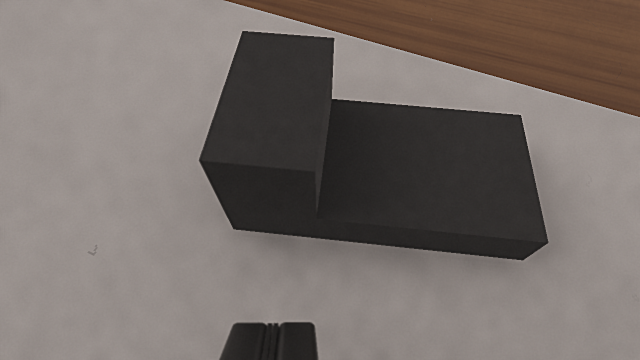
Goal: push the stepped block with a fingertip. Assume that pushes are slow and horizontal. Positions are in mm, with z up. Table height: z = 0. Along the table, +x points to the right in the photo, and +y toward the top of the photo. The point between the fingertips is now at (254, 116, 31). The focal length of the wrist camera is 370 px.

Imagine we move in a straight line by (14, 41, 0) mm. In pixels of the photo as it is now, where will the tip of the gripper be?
(332, 182)

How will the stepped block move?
It slides along with almost no turn.
